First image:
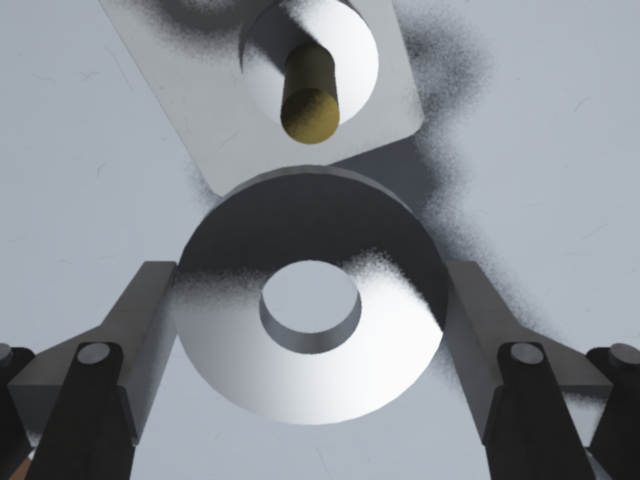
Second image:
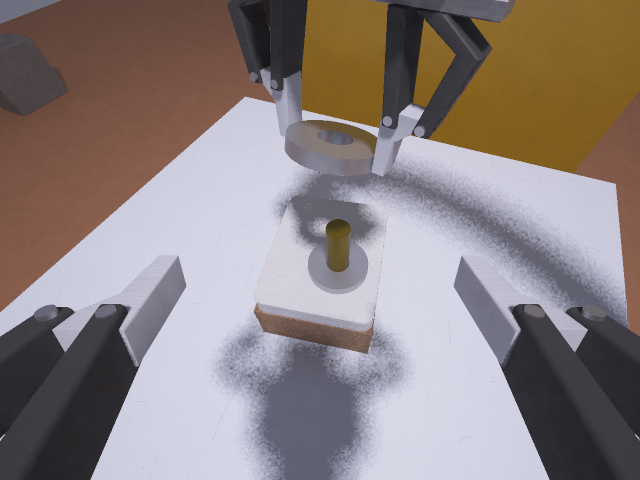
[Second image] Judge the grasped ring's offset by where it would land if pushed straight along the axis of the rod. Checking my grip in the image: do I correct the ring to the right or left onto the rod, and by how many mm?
Right, 4 mm
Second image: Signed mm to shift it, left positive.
-4 mm
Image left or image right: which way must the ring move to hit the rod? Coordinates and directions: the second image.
Image right
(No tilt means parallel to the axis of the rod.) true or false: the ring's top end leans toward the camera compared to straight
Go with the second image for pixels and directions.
false
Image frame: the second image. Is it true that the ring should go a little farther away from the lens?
Yes
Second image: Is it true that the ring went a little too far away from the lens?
No
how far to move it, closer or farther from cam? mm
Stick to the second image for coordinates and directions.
farther, 6 mm
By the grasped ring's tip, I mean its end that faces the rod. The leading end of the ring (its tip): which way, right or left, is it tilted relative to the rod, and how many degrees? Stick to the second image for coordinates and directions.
Left, 10°
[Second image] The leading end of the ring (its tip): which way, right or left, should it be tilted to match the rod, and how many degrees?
Right, 10°
